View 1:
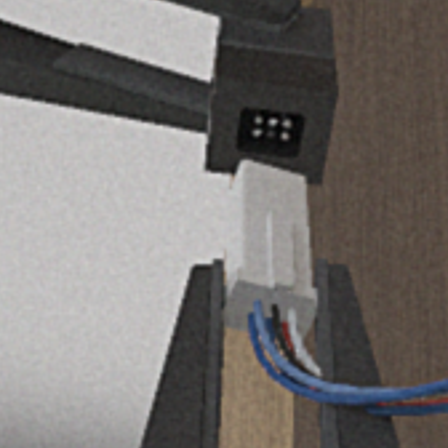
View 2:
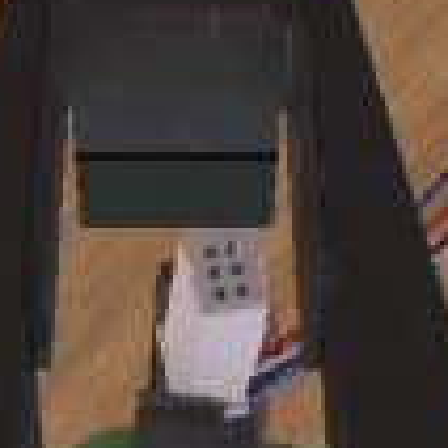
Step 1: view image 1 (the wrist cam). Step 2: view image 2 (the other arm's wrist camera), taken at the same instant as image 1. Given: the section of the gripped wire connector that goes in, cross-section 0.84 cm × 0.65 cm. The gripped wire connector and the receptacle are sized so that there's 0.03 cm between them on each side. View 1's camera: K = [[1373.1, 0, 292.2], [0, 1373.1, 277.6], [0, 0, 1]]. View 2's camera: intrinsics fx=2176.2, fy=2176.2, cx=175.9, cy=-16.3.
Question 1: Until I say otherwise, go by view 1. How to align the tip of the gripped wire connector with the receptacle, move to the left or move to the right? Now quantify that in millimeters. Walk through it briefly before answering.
Tip at (266, 187), receptacle at (270, 133)
Gap along the axis ≈ 22.3 mm
Pushed straight in, it lands at (266, 104)
Its miss has a component of 3.6 px to the left
Scale that way ≈ 7.19 px/mm
Offset = 3.6 / 7.19 = 0.5 mm
Answer: right, 0.5 mm
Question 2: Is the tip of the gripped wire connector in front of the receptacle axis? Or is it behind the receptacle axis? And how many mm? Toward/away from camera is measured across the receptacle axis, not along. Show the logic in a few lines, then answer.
View 1: tip at (266, 187), receptacle at (270, 133)
View 2: tip at (225, 268), receptacle at (176, 132)
Let g be the gap along the axis, d the offset away from view 1's camera, and s the offset to the right in view 1
s ≈ -0.5 mm
In view 1 it looks 6.7 mm out along the axis: 0.48 g + 0.88 d = 6.7
In view 2 it looks 12.0 mm out along the axis: 0.49 g - 0.12 d - 0.86 s = 12.0
Solving: g = 22.5 mm, d = -4.6 mm
Answer: in front, 4.6 mm
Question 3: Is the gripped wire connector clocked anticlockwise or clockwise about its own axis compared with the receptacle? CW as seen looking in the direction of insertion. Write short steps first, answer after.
Across its tip, its midline runs from (234, 178) to (298, 196)
Matched to the receptacle, that would run from (232, 183) to (299, 190)
So it's rolled about 12° clockwise
Answer: clockwise
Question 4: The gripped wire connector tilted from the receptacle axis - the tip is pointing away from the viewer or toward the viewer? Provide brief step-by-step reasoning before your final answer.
If it were straight, the gripped wire connector would be seen about 31° from end-on
It's seen about 35° from end-on
Its back end leans 35 - 31 = 4° away from the viewer, so its tip points toward the viewer
Answer: toward
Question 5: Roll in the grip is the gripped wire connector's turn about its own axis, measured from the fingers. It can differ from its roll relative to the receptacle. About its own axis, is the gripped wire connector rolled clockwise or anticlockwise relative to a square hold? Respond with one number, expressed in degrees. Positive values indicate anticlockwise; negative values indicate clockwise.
-20
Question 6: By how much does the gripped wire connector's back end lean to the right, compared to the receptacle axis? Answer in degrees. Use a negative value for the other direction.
1
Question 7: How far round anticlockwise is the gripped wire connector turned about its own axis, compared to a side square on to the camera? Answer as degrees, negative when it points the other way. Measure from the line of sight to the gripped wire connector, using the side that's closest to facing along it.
-21
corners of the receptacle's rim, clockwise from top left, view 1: (240, 106), (306, 114), (298, 159), (234, 151)
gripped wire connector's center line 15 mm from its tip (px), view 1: (268, 261)
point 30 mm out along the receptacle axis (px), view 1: (270, 250)
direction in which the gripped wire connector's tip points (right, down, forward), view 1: [-0.03, -0.63, 0.78]
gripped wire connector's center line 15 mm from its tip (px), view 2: (210, 335)
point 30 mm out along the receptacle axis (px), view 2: (176, 295)
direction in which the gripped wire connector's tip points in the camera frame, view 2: [0.08, -0.53, -0.84]
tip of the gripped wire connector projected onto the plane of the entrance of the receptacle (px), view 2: (230, 144)
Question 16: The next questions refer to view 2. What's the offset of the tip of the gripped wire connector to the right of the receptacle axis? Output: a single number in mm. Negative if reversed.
4.3
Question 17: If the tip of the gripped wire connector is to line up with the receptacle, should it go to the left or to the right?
left
